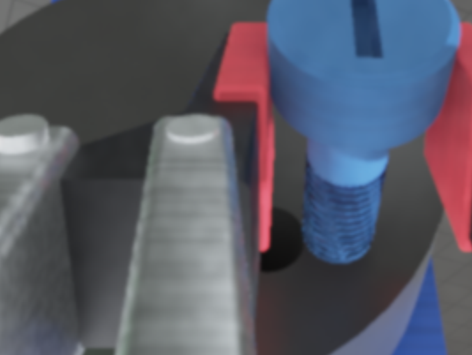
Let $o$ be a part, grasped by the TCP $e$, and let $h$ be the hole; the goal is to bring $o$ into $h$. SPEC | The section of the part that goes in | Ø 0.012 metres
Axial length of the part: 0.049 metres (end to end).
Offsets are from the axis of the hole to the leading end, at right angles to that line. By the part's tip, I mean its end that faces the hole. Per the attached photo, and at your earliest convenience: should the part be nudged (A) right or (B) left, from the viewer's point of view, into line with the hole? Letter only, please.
B

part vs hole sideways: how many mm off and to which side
11.5 mm, right

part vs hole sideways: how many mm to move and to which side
11.5 mm, left

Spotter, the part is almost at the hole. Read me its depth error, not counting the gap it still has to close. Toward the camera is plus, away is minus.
-1.8 mm
